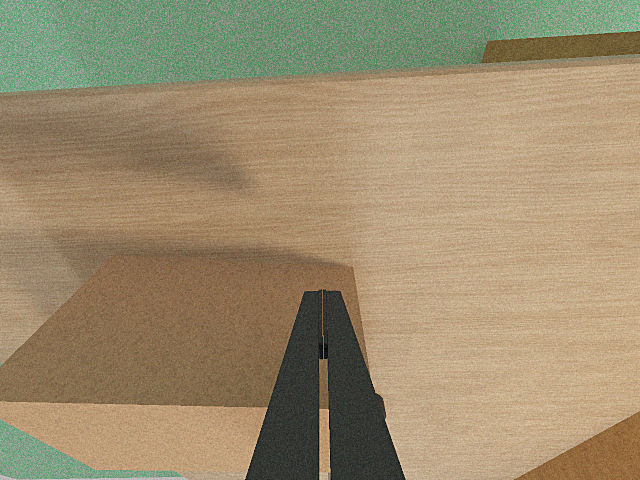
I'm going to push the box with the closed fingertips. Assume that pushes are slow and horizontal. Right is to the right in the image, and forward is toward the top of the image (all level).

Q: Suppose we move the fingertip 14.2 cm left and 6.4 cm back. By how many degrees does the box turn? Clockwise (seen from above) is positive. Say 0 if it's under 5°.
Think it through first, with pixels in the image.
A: The push goes from (322, 298) to (70, 373).
In the image, it goes mostly left.
The center of mass is at (228, 364). Projected to the push's height, it's at (218, 399).
The push's line passes above the center of mass.
Pushing left, above the center of mass, turns it counterclockwise.
Answer: -18
